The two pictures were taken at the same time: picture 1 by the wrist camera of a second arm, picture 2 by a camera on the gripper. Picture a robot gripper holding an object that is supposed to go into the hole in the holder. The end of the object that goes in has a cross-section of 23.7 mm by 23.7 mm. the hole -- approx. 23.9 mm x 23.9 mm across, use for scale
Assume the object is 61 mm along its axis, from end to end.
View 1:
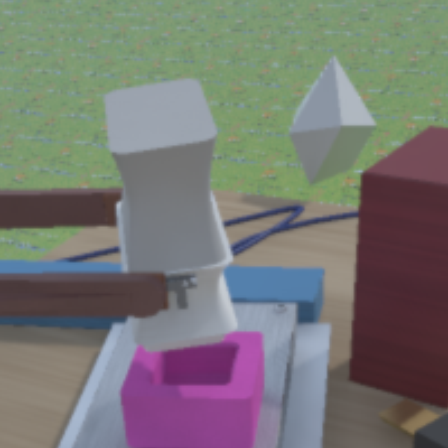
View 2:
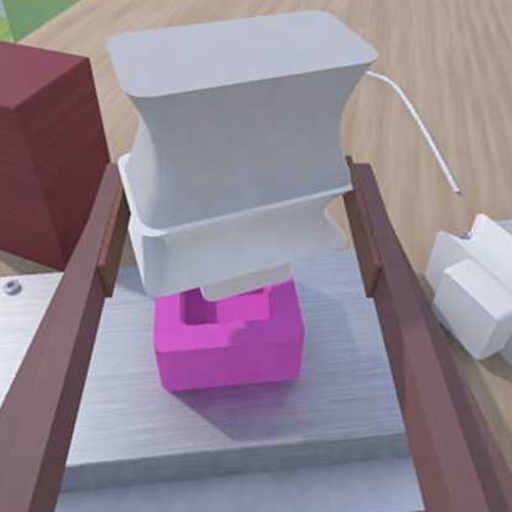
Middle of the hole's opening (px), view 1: (193, 362)
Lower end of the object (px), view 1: (181, 327)
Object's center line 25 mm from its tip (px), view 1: (172, 248)
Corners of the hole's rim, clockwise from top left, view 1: (162, 342), (237, 343), (227, 384), (148, 382)
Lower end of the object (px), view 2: (235, 258)
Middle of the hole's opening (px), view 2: (225, 284)
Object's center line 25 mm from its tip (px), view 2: (237, 187)
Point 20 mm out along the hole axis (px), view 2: (222, 235)
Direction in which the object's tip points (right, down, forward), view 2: [-0.02, 0.78, 0.62]
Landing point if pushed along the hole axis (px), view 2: (235, 290)
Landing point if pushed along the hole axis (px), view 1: (184, 367)
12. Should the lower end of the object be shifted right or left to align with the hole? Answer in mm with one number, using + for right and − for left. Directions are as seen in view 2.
-3.0
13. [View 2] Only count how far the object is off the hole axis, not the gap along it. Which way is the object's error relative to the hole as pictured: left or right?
Right
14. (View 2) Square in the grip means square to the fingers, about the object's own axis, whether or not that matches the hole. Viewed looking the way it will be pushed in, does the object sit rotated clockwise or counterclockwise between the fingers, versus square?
counterclockwise
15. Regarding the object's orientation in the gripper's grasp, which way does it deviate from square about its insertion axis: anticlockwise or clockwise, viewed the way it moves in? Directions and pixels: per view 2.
Anticlockwise
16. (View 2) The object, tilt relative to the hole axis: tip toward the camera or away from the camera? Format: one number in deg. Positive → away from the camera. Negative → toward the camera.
1
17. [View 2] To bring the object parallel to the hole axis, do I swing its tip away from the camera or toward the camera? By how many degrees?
Toward, 1°
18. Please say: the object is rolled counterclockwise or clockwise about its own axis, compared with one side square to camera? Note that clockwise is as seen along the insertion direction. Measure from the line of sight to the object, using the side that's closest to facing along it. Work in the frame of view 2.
Counterclockwise
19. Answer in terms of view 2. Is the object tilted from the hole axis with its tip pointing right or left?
Left
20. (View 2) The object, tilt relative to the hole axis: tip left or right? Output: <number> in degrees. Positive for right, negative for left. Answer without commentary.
-2
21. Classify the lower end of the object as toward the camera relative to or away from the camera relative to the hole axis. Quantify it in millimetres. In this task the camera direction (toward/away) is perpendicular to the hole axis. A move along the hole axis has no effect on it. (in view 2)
Toward, 2.2 mm
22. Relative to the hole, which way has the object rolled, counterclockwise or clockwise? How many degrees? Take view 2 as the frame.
Counterclockwise, 15°
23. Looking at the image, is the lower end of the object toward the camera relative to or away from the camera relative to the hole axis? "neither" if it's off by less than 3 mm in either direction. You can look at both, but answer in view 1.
neither
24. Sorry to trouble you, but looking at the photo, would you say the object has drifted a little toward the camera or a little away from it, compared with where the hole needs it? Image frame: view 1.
toward
